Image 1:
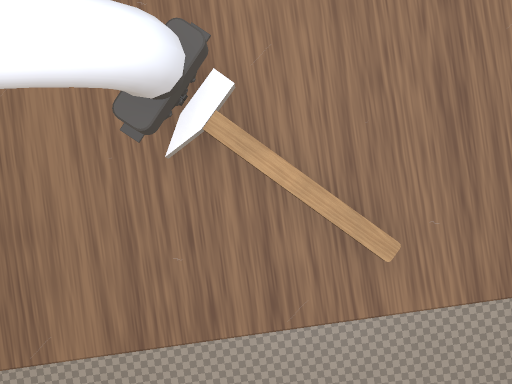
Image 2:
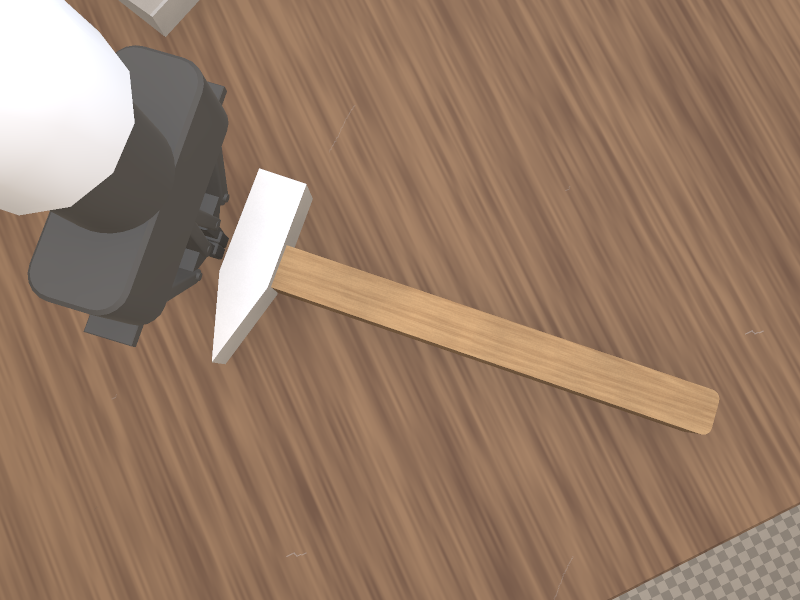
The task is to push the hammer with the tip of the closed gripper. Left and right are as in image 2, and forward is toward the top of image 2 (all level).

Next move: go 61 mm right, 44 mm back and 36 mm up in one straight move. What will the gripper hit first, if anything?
The hammer
